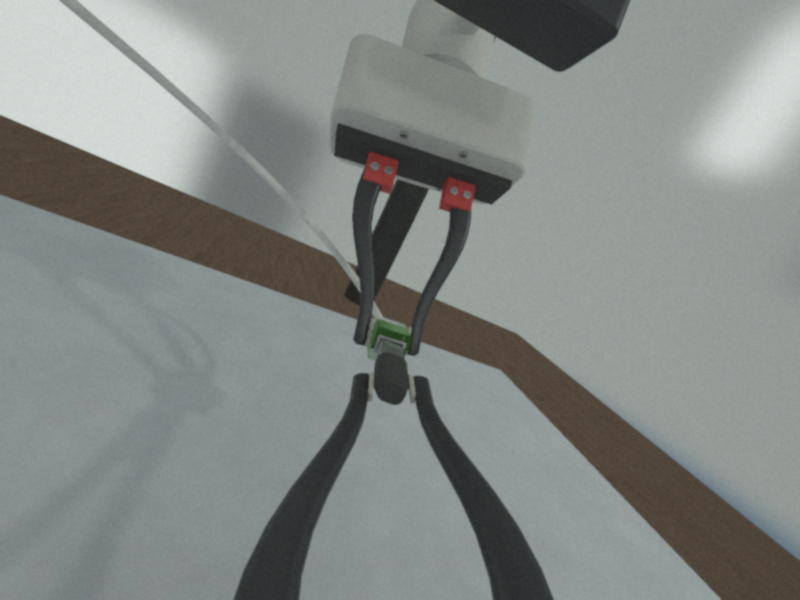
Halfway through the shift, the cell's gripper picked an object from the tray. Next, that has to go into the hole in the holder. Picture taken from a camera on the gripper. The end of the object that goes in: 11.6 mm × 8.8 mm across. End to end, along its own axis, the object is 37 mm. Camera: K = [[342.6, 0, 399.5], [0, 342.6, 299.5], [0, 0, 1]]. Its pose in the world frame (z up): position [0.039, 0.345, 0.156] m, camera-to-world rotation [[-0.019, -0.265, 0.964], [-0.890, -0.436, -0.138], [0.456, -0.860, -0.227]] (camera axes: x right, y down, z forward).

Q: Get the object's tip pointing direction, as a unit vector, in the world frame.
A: [1.00, 0.06, 0.07]

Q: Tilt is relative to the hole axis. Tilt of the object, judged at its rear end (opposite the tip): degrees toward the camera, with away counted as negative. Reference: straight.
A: -8.2°

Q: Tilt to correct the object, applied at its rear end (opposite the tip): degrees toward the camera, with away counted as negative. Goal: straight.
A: 8.2°

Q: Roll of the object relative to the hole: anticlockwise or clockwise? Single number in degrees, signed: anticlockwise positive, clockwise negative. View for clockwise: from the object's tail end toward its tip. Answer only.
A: -4.4

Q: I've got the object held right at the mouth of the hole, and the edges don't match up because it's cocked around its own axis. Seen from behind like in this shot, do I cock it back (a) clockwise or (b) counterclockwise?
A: b

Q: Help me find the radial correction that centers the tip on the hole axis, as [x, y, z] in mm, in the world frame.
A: [0.0, 0.1, 0.0]
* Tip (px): (390, 348)
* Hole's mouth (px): (389, 347)
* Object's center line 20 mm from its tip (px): (390, 370)
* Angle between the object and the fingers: 0.0 degrees
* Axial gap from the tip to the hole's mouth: 1.1 mm
